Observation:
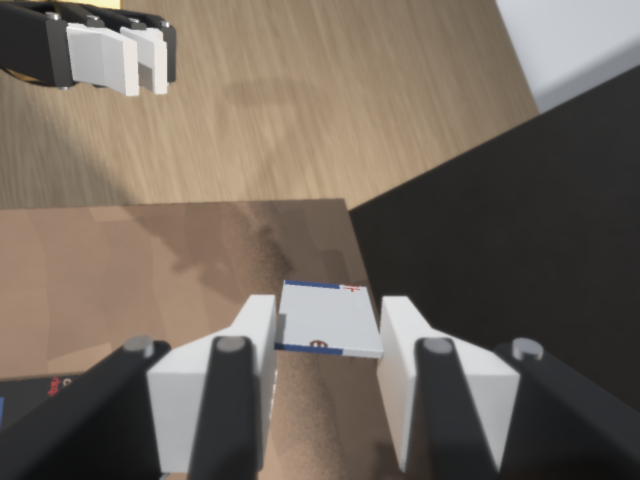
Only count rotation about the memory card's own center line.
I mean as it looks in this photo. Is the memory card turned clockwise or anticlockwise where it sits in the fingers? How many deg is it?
4.9 degrees clockwise
